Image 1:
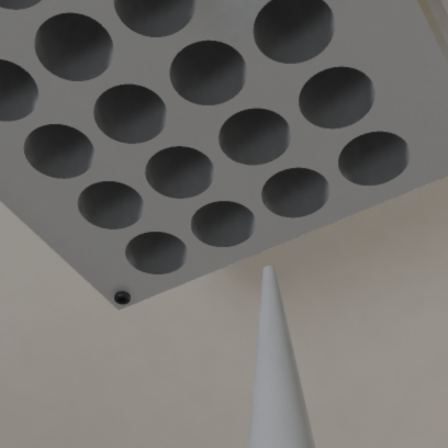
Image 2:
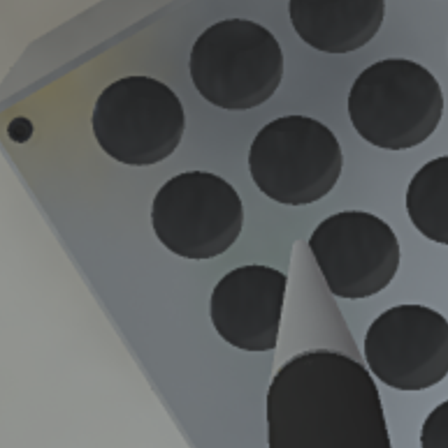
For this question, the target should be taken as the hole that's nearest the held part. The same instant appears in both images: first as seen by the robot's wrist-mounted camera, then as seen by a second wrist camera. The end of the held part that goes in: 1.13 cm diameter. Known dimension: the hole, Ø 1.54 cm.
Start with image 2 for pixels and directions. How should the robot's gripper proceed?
It's lined up and straight, so guide it straight in.

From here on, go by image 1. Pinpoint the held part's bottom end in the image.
(269, 269)

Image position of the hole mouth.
(254, 137)

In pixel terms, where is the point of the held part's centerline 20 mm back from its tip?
(275, 359)

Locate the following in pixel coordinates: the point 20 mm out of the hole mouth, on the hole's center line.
(259, 202)

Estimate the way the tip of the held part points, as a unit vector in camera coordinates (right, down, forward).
[0.02, -0.74, 0.67]

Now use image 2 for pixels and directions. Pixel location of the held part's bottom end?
(300, 247)

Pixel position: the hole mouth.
(295, 160)

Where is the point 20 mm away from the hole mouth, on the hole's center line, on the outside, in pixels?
(301, 202)

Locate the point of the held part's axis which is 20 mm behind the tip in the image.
(309, 310)

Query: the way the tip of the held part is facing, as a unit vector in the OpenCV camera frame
[0.06, -0.14, 0.99]

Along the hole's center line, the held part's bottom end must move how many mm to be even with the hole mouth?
37.8 mm

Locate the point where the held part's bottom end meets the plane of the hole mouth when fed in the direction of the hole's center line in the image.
(289, 160)

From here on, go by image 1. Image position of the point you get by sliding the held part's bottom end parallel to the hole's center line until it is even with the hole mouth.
(259, 137)
